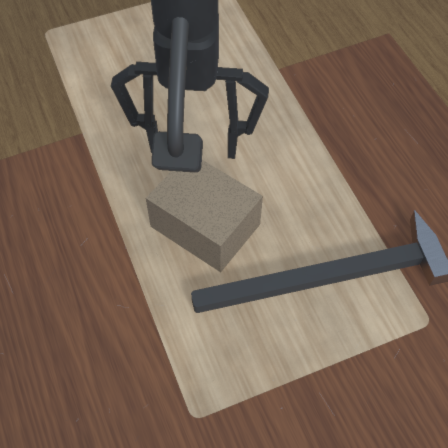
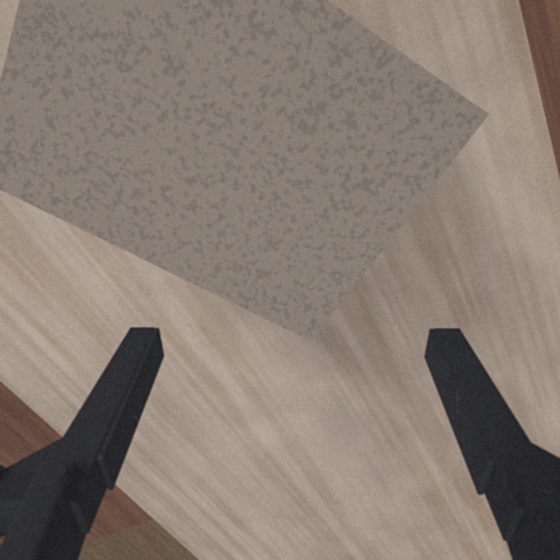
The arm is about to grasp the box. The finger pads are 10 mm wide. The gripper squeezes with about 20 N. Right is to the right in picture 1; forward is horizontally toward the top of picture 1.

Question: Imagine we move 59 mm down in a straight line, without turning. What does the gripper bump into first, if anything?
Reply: Nothing
